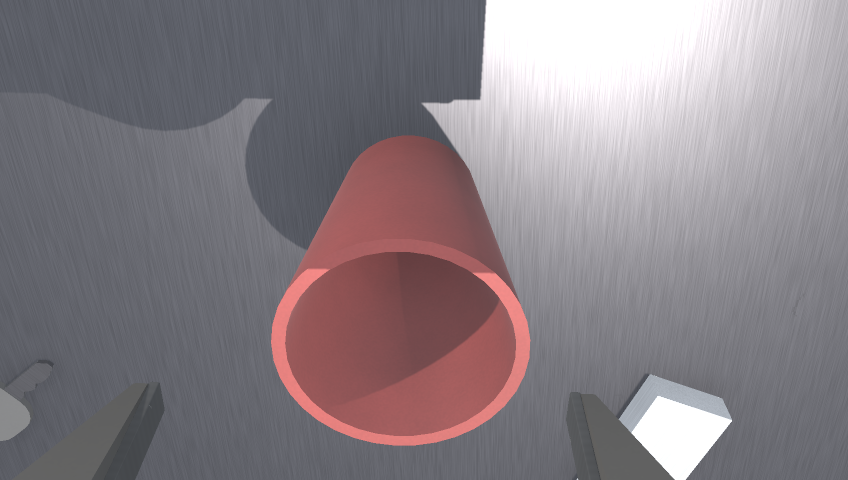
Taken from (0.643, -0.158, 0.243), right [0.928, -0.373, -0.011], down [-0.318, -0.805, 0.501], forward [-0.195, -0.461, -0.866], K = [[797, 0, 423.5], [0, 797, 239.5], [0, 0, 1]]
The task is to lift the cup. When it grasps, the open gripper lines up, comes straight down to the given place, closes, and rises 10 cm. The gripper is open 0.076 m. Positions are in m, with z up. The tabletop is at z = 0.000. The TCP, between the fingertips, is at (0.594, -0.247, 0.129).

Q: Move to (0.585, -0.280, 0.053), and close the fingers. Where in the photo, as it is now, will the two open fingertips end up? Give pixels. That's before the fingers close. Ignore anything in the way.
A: (272, 309) and (532, 315)

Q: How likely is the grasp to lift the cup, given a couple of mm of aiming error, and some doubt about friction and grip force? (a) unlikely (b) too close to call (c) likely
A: c
